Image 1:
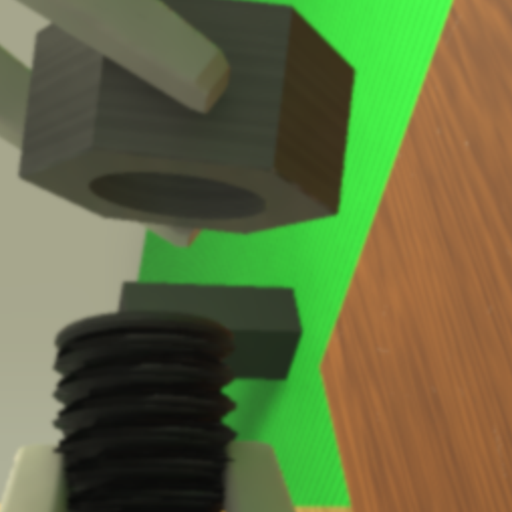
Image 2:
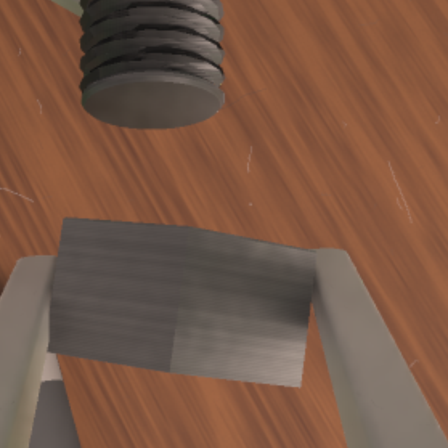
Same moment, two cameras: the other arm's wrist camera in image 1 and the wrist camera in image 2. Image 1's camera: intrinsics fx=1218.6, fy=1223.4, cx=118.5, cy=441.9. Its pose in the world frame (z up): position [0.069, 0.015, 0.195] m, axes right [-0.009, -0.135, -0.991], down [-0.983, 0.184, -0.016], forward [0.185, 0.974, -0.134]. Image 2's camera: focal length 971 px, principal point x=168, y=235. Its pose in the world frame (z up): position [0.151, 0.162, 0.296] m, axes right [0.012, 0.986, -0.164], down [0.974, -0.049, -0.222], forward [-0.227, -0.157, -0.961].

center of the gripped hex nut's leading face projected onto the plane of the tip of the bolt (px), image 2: x=187, y=117
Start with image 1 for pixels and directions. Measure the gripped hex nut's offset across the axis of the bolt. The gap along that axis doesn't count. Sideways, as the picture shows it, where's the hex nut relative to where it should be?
Too far right
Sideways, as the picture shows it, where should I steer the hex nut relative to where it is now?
Further left
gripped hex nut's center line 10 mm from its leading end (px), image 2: x=180, y=314
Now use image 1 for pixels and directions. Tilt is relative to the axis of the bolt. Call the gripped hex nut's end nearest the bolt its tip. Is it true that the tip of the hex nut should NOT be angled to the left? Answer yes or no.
yes
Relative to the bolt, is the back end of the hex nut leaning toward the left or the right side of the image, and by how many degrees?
Toward the right side, 8 degrees
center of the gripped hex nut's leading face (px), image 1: x=177, y=197
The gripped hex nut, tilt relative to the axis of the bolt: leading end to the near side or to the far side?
far side
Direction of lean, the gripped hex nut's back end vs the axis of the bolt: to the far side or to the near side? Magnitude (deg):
9° to the near side
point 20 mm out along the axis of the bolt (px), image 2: x=154, y=252
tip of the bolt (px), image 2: x=152, y=106
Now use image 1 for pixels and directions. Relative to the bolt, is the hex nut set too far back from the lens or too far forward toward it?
Too far back from the lens, 5 mm.
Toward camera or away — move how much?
5 mm toward the camera.
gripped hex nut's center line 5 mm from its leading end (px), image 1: x=182, y=154
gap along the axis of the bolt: 18 mm
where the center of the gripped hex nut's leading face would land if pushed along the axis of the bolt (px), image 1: x=180, y=345
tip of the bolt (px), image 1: x=143, y=334
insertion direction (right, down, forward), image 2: [-0.01, -0.97, 0.23]
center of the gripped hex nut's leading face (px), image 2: x=190, y=240
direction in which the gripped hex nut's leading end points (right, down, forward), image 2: [0.14, -0.99, 0.09]
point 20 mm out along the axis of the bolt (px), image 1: x=141, y=160
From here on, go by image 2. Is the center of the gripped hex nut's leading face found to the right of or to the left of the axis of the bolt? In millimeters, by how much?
5 mm right
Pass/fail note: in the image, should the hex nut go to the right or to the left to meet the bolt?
To the left
